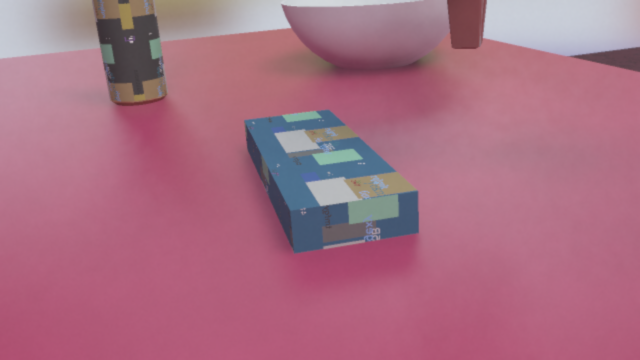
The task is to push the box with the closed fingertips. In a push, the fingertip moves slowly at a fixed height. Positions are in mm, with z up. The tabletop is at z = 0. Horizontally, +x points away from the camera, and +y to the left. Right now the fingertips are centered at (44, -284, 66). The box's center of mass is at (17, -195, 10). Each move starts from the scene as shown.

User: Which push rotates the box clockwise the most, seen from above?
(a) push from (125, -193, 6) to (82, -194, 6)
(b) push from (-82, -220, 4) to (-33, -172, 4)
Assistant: (b)

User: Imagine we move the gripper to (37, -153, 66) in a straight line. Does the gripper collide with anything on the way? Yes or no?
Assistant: No

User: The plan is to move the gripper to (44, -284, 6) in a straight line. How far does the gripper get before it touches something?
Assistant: All the way
